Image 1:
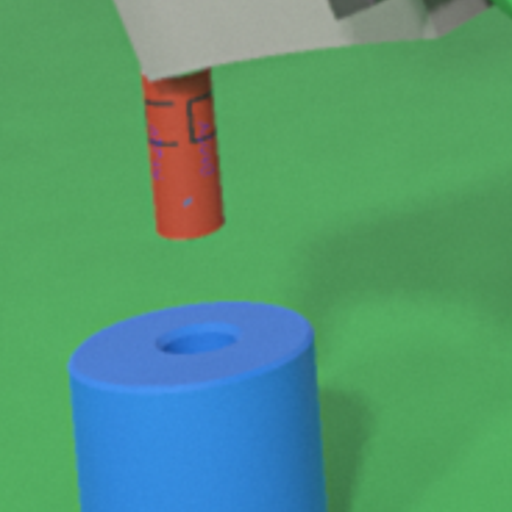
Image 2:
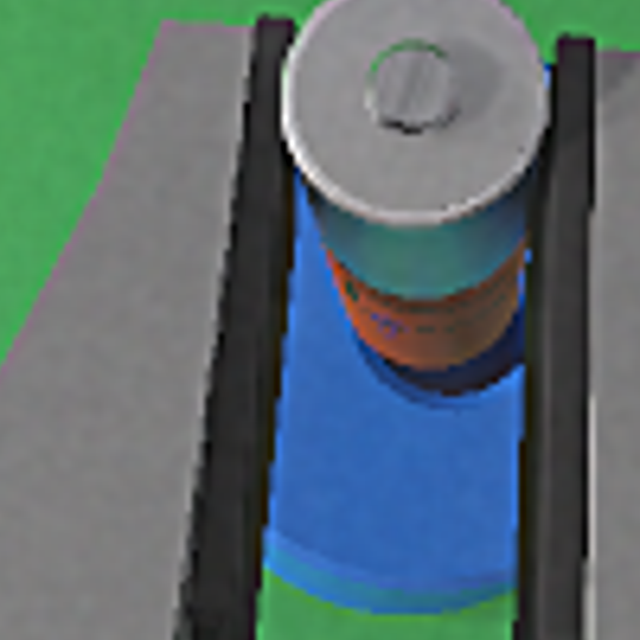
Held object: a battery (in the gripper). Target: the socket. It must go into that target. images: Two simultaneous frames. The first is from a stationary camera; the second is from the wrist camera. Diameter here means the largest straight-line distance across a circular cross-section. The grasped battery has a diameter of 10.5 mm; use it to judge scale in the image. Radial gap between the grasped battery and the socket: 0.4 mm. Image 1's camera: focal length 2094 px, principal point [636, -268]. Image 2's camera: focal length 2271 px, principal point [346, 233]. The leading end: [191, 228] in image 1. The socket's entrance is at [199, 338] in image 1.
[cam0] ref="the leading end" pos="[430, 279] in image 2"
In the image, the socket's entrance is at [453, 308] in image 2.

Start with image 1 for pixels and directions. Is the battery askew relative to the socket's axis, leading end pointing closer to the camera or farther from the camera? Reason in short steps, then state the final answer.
If it were straight, the battery would be seen about 74° from end-on
It's seen about 70° from end-on
Its tail end leans 74 - 70 = 4° closer to the camera, so its leading end points farther from the camera
Final answer: farther
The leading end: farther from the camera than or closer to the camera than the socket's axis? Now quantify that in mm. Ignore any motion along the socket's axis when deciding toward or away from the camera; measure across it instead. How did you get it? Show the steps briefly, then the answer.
Leading end at [191, 228], socket at [199, 338]
Gap along the axis ≈ 18.5 mm
Pushed straight in, it lands at [200, 344]
Its miss has a component of 6.1 px closer to the camera
Scale that way ≈ 2.17 px/mm
Offset = 6.1 / 2.17 = 2.8 mm
Final answer: closer, 2.8 mm
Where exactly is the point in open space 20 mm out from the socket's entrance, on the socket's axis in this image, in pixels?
[189, 214]
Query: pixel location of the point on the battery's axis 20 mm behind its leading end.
[179, 104]
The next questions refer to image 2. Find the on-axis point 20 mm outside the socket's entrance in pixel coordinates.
[473, 249]
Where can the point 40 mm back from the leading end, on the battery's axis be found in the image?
[415, 117]
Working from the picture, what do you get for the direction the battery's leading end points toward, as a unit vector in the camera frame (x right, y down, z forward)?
[0.05, 0.18, 0.98]
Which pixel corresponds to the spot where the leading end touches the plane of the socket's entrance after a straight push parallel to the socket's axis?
[417, 330]
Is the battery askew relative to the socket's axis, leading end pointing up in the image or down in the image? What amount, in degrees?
up, 1 degree
